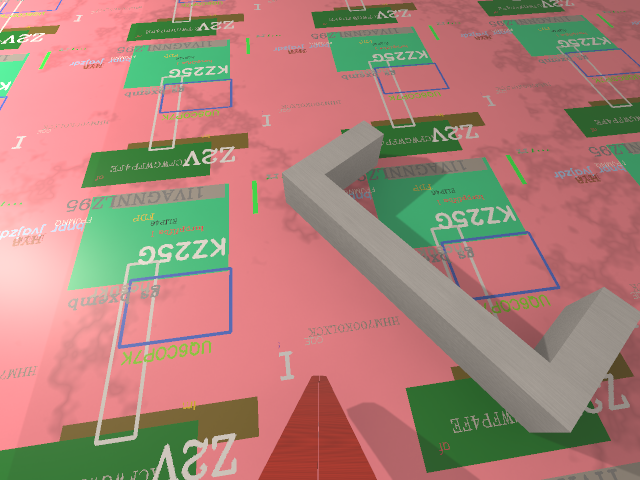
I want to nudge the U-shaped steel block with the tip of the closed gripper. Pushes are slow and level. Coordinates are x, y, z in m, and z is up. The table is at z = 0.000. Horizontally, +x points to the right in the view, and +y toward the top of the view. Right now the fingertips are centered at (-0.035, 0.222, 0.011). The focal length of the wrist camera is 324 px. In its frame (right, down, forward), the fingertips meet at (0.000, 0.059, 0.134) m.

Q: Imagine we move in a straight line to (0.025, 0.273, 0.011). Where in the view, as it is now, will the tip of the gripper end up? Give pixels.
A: (439, 273)

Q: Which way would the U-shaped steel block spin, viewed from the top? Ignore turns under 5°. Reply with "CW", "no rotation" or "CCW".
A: CCW
